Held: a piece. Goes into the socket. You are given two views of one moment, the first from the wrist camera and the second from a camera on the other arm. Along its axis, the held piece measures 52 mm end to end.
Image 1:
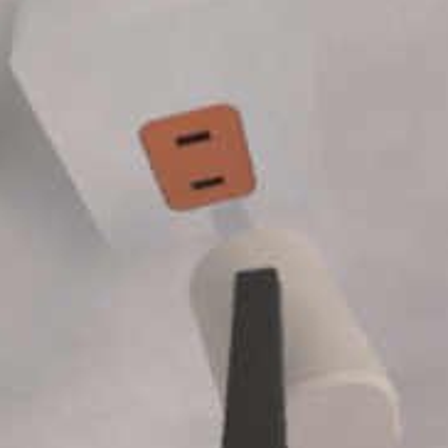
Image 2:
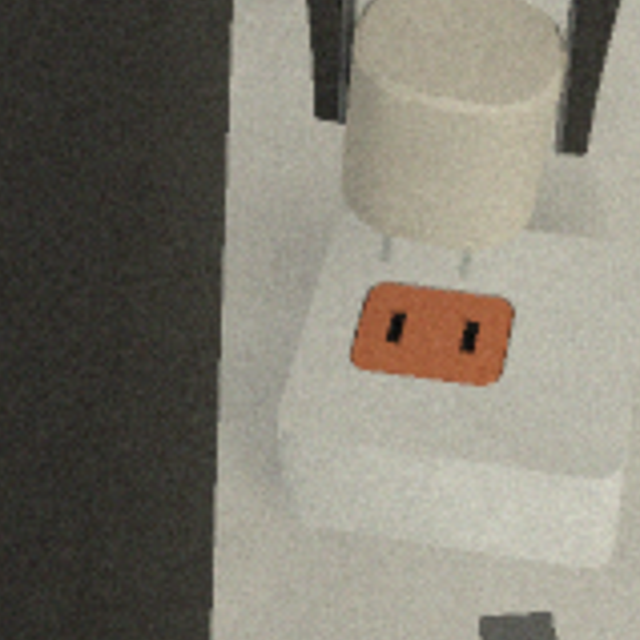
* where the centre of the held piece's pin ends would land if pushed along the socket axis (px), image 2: (427,349)
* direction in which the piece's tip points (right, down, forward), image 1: [-0.28, -0.66, 0.69]
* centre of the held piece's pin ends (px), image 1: (233,232)
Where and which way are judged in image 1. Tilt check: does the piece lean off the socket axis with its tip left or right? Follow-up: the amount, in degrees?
8° left
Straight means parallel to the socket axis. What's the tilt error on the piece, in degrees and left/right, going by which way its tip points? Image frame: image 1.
8° left
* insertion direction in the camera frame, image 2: [0.02, 0.75, 0.66]
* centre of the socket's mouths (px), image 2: (432,332)
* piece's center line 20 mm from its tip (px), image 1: (261,299)
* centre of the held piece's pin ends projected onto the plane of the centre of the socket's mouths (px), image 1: (219,158)
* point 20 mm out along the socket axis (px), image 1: (211,228)
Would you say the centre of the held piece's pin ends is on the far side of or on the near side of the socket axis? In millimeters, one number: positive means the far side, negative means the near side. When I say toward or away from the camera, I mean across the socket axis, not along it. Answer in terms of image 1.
0
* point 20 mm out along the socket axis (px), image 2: (432,248)
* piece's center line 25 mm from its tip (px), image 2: (442,160)
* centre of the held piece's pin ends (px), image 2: (426,256)
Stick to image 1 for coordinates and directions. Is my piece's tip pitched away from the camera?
Yes.
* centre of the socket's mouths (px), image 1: (200,161)
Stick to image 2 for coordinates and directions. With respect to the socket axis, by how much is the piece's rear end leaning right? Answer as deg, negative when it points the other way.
6
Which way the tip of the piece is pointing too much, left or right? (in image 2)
It points too much to the left.
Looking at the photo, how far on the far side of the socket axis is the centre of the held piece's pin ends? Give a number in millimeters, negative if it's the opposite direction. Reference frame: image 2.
-4
